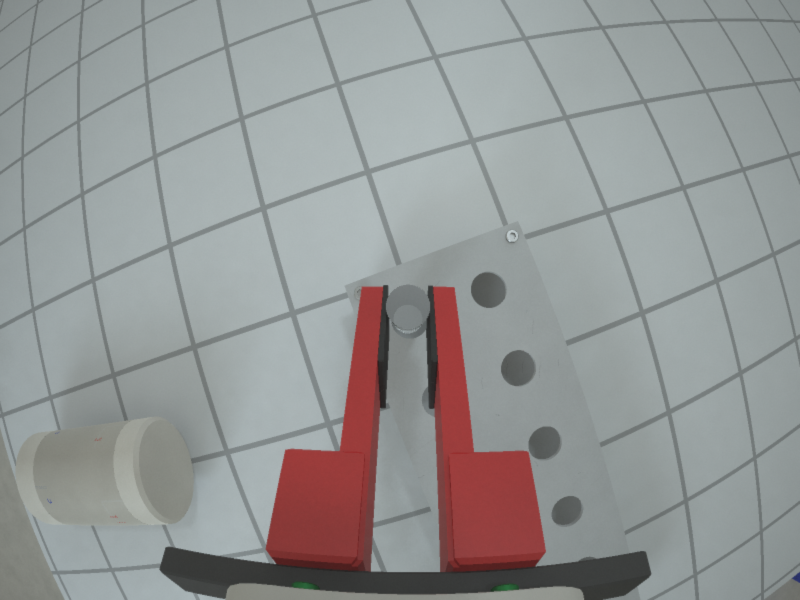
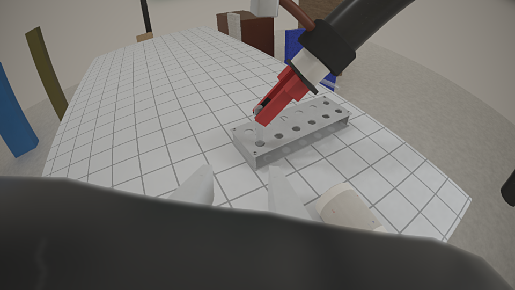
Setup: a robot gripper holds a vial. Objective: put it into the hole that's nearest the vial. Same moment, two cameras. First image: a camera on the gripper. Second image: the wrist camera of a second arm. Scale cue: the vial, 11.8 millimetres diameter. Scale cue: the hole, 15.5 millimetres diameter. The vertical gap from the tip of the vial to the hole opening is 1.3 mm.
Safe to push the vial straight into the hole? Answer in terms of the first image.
Yes. It's lined up and straight, so slide it straight in.
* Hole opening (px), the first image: (409, 320)
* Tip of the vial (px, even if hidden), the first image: (407, 319)
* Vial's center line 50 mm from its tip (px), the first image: (408, 310)
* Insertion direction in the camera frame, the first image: [0.02, 0.09, 1.00]
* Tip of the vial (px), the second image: (259, 143)
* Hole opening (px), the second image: (259, 143)
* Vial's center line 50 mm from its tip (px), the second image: (258, 116)
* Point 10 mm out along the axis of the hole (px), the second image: (259, 138)
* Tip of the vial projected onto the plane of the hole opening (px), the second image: (259, 143)
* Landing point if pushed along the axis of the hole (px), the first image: (407, 319)

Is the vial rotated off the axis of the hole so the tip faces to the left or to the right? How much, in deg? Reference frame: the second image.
0 deg
